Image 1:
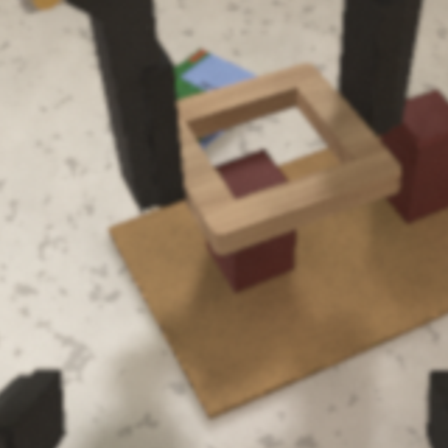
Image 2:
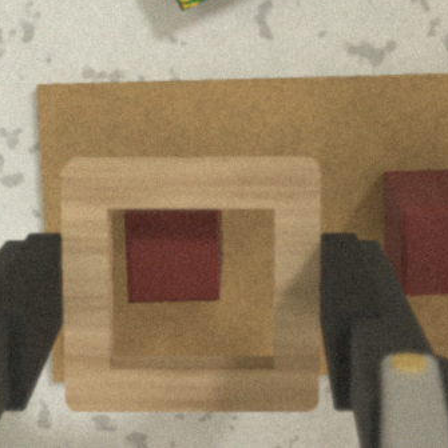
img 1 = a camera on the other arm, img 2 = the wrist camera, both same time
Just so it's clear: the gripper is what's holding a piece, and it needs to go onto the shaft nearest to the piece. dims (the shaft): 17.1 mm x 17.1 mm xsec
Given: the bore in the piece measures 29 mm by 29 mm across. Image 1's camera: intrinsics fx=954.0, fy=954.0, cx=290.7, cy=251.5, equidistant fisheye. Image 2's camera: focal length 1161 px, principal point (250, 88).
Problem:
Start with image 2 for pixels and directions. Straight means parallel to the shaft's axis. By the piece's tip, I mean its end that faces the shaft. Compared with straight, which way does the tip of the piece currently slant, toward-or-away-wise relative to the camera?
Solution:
Away from the camera
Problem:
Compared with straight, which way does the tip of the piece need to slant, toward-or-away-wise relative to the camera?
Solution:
Toward the camera
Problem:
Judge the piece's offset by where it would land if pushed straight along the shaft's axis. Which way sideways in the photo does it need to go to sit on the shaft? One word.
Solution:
left
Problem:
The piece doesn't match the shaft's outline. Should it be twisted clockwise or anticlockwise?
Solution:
anticlockwise
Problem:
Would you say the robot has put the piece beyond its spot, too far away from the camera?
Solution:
Yes
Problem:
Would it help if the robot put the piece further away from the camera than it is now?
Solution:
No
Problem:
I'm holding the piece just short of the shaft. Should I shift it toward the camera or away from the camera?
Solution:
I should shift it toward the camera.
